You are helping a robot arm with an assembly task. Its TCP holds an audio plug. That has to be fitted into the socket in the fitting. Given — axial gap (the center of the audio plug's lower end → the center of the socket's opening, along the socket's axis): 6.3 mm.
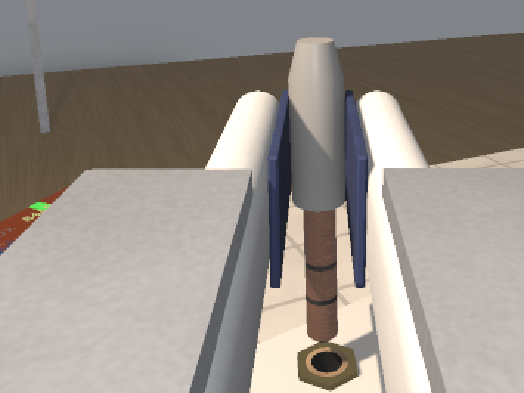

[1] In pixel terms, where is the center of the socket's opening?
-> (326, 361)
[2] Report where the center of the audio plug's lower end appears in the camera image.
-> (322, 335)
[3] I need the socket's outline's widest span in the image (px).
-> 32
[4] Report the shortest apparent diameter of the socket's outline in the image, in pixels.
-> 22
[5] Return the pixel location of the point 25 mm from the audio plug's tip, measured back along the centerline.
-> (319, 223)
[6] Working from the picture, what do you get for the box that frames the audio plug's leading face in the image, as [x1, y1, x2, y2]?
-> [311, 328, 333, 342]
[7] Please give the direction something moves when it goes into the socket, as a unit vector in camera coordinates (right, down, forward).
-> [0.00, 0.97, 0.24]
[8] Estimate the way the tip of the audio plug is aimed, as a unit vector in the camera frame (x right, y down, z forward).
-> [0.02, 0.97, 0.24]
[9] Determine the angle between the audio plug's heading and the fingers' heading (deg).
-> 90.0
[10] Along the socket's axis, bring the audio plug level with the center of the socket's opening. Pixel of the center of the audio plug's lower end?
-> (322, 362)
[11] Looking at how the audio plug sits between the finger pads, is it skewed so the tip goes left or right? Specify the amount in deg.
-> 1.3° right
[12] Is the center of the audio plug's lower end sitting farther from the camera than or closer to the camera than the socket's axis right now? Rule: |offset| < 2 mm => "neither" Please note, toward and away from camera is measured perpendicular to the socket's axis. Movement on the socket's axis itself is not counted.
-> neither
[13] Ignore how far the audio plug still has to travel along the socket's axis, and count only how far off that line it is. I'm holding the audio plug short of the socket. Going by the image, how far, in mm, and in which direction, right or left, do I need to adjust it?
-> 0.9 mm, right
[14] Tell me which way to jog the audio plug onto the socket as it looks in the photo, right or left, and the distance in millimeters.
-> Right, 0.9 millimeters
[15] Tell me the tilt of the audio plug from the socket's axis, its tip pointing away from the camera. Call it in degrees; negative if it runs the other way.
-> 0.0
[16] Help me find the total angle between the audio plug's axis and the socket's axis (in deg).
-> 1.3
